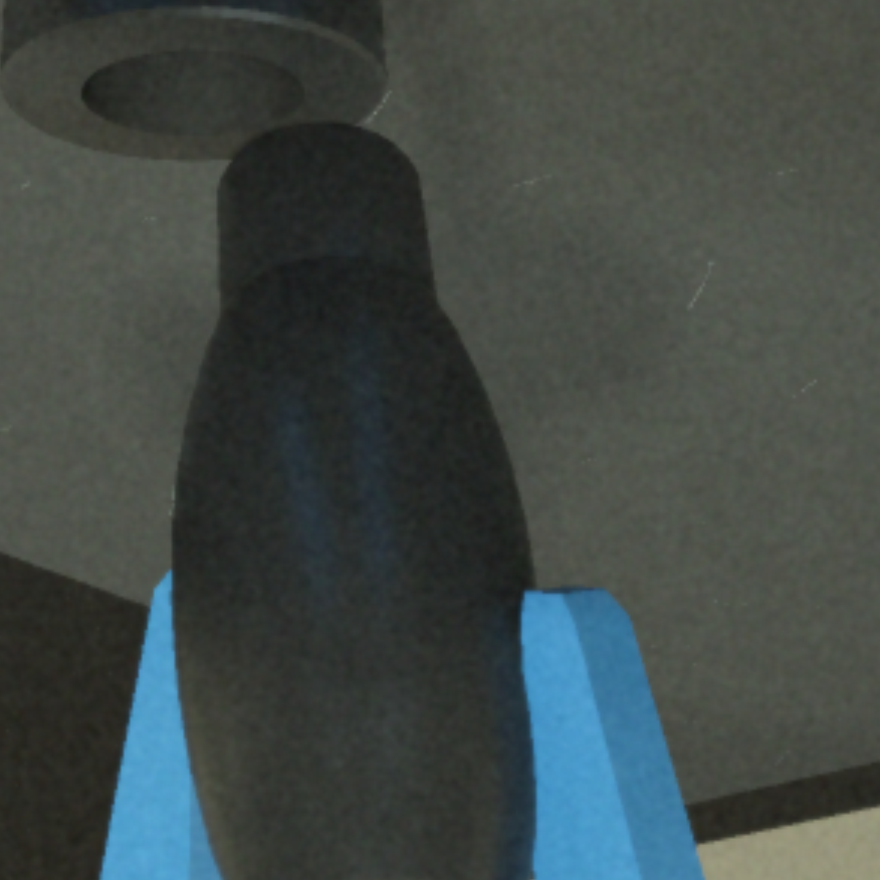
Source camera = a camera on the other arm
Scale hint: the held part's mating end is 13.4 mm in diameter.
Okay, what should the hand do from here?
Tilt the held part's rear end 20.1° farther from the camera, pivoting on its tip. Shift the held part 0.0078 m left and 0.0103 m closer to the camera. Then push it straight in.
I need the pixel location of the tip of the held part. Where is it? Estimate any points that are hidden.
(318, 187)
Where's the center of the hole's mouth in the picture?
(192, 95)
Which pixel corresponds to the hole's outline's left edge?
(81, 97)
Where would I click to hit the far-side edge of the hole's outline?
(197, 135)
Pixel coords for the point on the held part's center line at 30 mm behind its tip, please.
(357, 651)
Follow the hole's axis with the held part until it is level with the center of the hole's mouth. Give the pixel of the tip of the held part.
(316, 153)
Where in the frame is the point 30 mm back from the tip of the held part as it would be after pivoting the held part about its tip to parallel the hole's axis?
(339, 704)
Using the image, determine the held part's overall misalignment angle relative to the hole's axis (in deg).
20.2°
